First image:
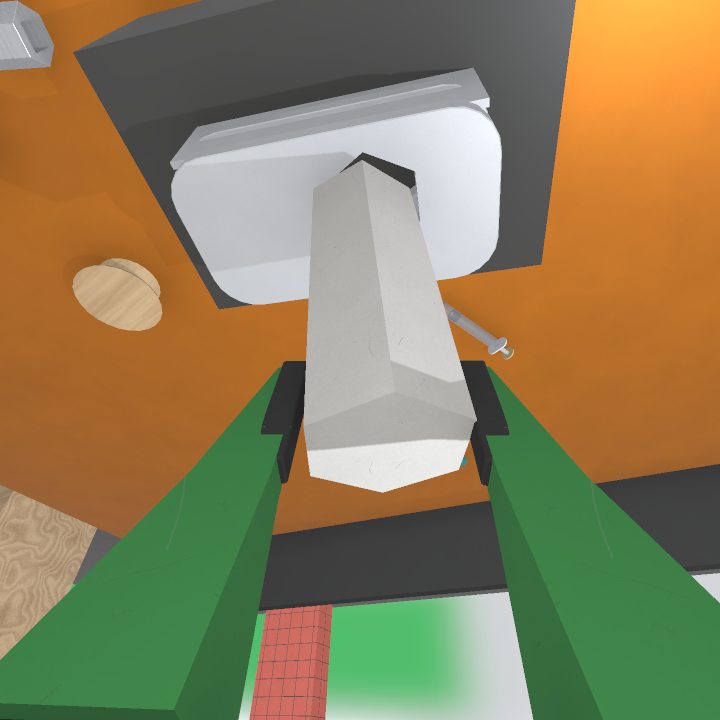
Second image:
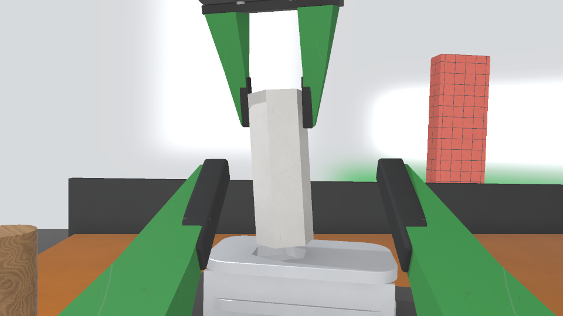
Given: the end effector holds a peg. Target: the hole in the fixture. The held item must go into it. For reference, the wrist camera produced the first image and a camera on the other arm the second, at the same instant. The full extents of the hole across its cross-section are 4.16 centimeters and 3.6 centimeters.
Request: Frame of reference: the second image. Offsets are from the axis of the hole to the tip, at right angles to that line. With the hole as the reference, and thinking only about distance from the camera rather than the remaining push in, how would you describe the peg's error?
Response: Closer to the camera than the target

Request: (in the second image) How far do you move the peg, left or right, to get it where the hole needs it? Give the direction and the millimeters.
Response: 4 mm left

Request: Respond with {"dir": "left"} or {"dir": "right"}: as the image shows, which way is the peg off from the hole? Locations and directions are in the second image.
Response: {"dir": "right"}

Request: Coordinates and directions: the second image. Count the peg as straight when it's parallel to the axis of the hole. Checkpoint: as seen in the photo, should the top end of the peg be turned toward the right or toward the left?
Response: right

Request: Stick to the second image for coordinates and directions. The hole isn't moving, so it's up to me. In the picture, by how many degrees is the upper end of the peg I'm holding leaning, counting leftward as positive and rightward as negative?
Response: 5°
